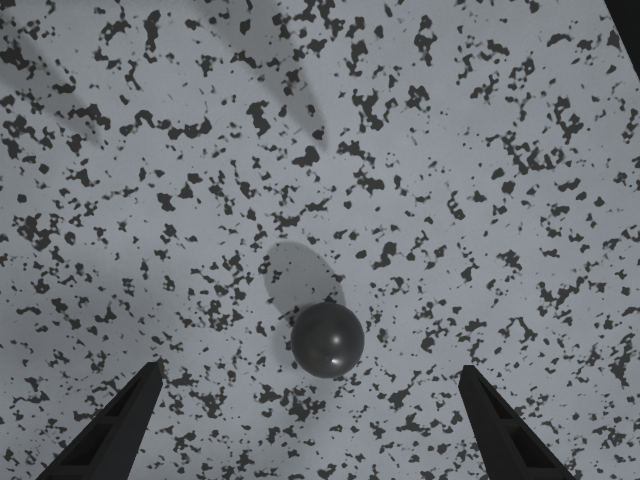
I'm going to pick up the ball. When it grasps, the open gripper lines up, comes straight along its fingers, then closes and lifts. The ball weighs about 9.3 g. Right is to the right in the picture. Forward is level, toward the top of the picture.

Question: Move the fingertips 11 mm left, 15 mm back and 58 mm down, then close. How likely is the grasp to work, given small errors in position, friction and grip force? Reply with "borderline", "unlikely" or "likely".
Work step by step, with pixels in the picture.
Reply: Open fingertips: (189, 328) and (384, 330)
Their height above the table: 6 mm
Way in: clear.
The fingers overlap it by 24 mm from their tips.
Width at the pads: 30 mm
Once gripped, the pads press on it head-on.
Weight: about 9.3 g
Center of mass: (327, 339)
The pads can hold that.
Answer: likely
